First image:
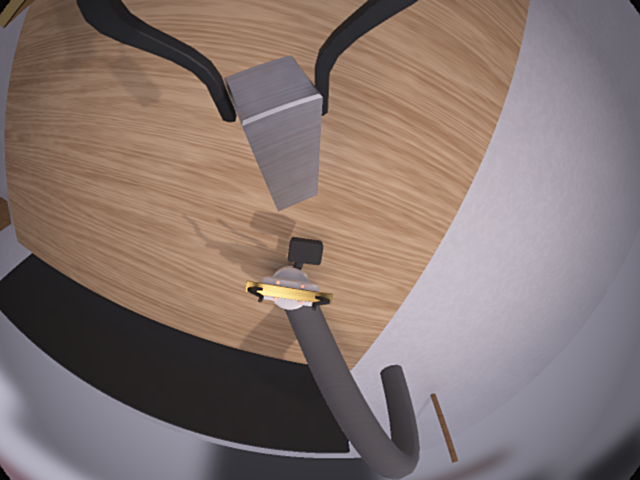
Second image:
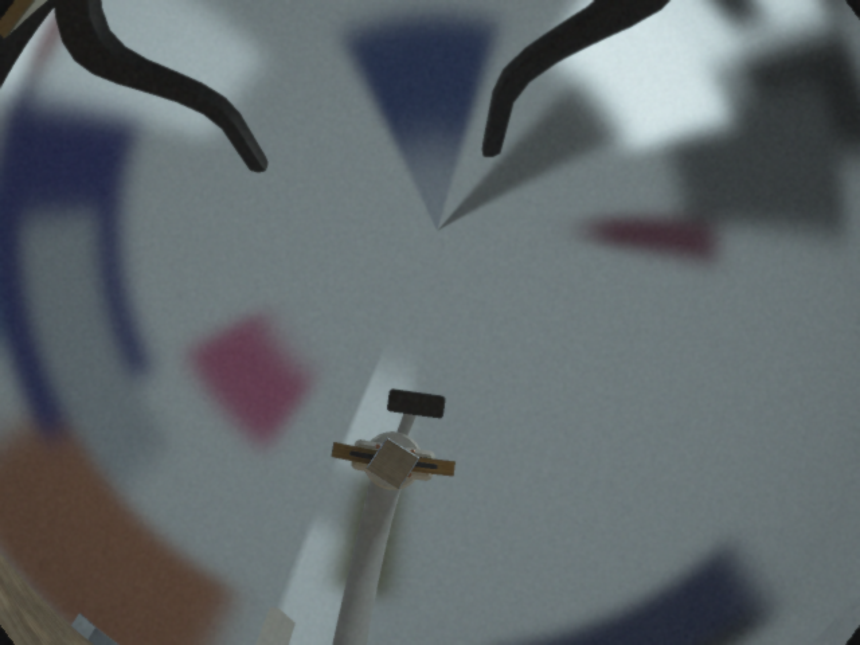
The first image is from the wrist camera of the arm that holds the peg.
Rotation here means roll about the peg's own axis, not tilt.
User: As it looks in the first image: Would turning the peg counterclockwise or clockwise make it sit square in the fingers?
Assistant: clockwise
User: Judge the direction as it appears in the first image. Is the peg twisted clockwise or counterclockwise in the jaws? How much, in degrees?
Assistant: counterclockwise, 24.0°
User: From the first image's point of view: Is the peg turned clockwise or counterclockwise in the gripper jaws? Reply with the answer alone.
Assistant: counterclockwise
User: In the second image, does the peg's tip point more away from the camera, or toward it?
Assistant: toward
